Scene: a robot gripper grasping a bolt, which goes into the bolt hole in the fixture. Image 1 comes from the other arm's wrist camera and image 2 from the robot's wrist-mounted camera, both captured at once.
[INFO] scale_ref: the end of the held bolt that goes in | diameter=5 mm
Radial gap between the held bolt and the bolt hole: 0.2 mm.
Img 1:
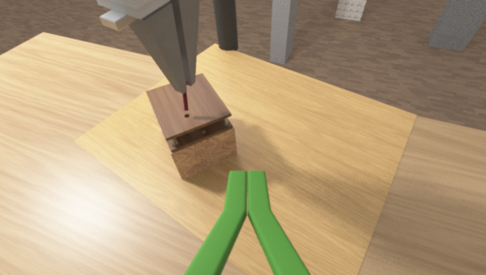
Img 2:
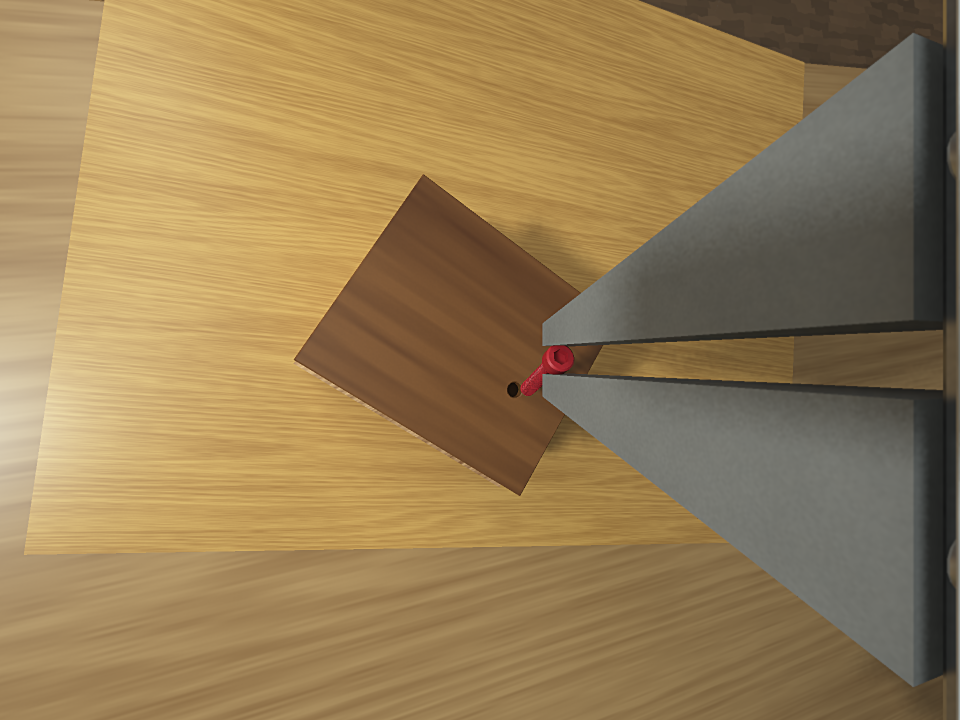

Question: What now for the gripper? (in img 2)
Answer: Swing the bolt's tail end 16° down in the image and 7° away from the camera, pivoting on its leading end. Shift the bolt 0.0005 m down in the image and 0.0010 m towards the camera. Then push it straight in.
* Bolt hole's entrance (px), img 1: (187, 115)
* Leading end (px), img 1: (186, 110)
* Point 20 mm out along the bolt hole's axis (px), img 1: (182, 101)
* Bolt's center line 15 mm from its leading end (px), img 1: (184, 96)
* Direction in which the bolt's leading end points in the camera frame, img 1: [-0.03, 0.84, 0.54]
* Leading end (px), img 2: (527, 389)
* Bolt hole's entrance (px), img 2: (515, 389)
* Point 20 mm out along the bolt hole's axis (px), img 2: (539, 391)
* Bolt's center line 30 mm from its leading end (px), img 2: (558, 359)
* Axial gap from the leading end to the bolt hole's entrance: 0.0085 m
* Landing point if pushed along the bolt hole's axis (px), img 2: (517, 388)
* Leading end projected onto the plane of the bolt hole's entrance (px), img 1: (188, 115)
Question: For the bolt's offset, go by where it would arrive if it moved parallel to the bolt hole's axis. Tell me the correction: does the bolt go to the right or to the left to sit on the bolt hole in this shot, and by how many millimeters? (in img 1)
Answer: To the left, 1.0 millimeters
